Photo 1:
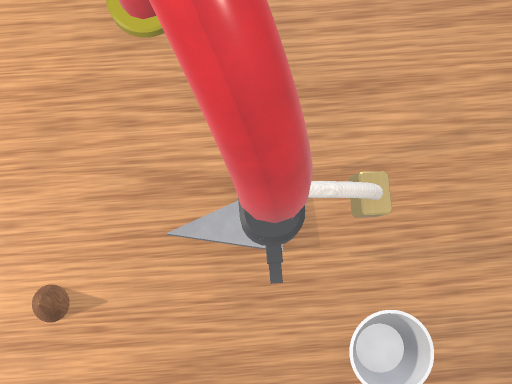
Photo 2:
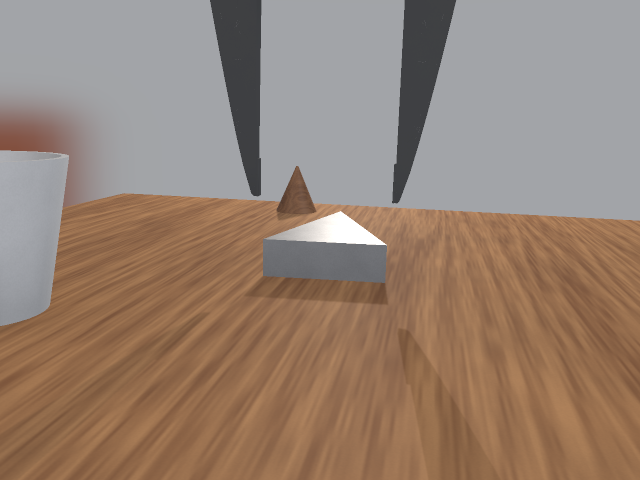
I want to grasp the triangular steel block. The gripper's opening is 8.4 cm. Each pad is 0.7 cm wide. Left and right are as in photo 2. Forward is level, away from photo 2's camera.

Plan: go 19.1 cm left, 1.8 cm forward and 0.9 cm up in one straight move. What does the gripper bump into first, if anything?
Nothing
